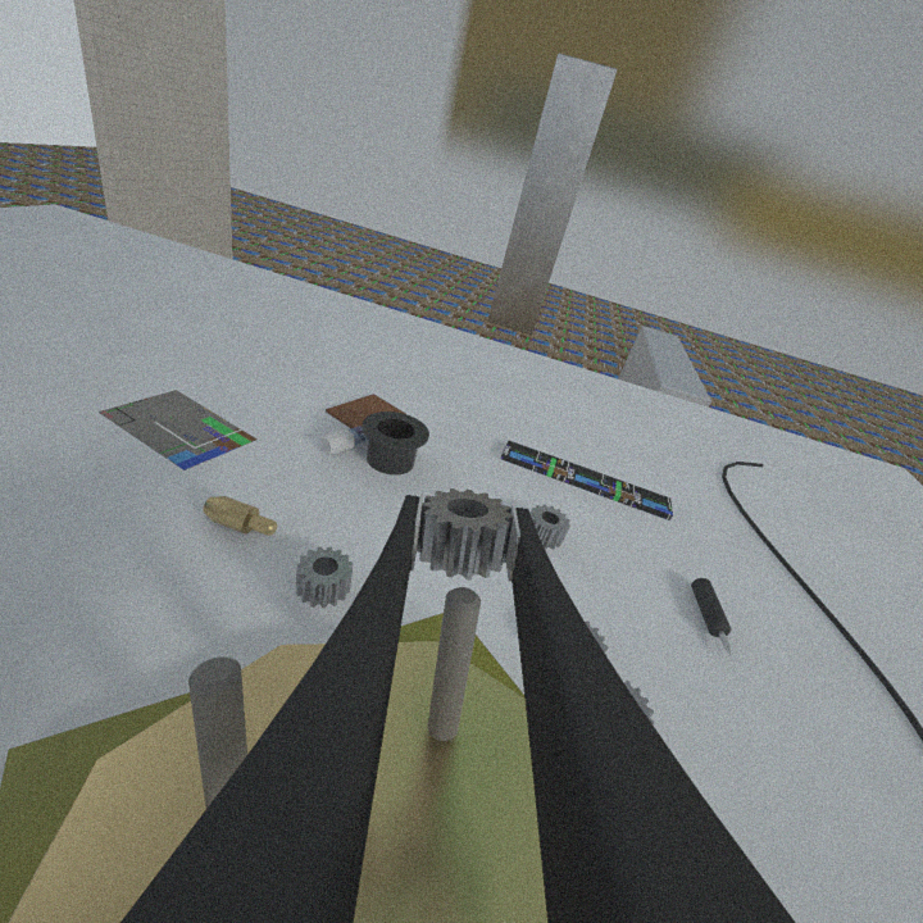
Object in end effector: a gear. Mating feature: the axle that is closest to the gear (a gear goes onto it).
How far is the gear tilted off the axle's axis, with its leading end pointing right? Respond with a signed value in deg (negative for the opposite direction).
+1
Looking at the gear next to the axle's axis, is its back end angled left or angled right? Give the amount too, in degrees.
1 degree left
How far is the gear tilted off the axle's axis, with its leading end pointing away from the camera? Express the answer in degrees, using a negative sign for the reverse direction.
-3
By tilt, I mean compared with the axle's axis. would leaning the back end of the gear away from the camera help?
no
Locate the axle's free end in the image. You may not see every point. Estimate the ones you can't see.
(463, 595)
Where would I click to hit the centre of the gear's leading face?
(461, 553)
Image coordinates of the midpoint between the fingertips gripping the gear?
(464, 520)
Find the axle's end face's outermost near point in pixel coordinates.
(462, 603)
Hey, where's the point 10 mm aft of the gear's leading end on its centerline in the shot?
(465, 524)
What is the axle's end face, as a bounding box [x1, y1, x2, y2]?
[451, 587, 476, 603]
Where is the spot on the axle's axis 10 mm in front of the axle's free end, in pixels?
(468, 569)
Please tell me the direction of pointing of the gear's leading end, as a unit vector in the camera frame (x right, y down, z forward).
[-0.12, 0.93, 0.35]
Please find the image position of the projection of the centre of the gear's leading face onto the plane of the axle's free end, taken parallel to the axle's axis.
(455, 594)
